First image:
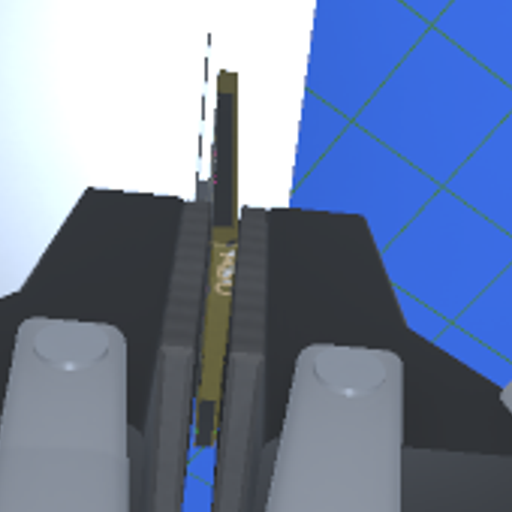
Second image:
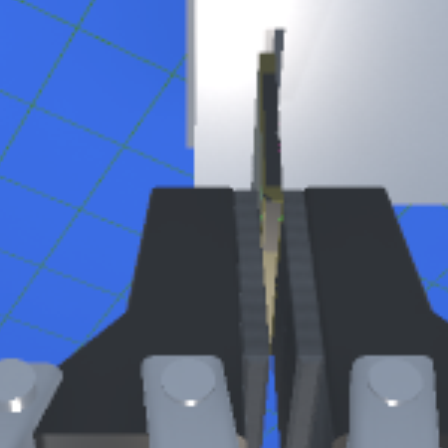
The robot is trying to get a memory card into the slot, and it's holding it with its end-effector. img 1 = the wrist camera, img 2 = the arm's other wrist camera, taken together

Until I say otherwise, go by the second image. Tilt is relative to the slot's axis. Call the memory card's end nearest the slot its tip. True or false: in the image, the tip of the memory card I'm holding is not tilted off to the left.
True
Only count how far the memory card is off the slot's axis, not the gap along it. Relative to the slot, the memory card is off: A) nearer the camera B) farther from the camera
A
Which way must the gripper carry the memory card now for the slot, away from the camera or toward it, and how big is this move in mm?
Away from the camera, 0.9 mm.
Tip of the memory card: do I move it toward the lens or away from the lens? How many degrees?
Toward the lens, 7°
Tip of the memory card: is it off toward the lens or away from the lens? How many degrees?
Away from the lens, 7°
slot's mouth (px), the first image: (210, 133)
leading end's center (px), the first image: (218, 166)
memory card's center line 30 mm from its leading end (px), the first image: (214, 340)
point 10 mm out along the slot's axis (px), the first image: (205, 168)
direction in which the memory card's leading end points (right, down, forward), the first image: [-0.03, -0.61, 0.79]
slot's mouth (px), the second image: (269, 104)
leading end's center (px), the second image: (262, 134)
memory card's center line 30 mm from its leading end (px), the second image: (266, 279)
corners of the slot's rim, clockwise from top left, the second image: (265, 27), (284, 27), (273, 171), (255, 171)
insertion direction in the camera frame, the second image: [0.00, -0.71, 0.71]
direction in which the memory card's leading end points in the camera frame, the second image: [0.05, -0.62, 0.78]
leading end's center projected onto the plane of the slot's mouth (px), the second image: (259, 100)
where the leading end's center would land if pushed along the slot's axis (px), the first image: (222, 140)
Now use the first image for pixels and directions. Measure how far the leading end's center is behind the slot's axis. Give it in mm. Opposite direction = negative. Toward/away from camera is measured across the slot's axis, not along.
0.6
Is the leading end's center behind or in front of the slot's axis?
behind
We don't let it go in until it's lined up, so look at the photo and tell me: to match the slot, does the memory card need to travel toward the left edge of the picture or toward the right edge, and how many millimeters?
Toward the left edge, 1.5 mm
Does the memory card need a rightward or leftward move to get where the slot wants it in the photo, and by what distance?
Leftward, 1.5 mm
